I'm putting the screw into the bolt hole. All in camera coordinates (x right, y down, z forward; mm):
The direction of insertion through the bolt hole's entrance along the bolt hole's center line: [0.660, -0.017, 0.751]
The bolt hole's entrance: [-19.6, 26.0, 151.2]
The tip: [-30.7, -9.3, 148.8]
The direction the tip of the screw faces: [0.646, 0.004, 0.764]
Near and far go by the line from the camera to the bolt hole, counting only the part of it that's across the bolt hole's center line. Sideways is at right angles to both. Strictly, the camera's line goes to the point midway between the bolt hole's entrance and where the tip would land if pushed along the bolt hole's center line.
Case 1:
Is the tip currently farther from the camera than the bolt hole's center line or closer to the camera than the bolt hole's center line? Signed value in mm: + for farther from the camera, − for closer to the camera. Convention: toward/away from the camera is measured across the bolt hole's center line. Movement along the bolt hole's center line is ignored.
4
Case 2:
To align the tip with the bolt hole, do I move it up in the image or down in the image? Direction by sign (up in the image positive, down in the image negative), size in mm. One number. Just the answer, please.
-36
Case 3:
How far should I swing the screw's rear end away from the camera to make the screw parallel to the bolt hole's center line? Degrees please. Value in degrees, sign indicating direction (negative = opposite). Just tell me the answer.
1
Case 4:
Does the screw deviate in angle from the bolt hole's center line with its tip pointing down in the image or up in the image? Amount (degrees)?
1 degree down
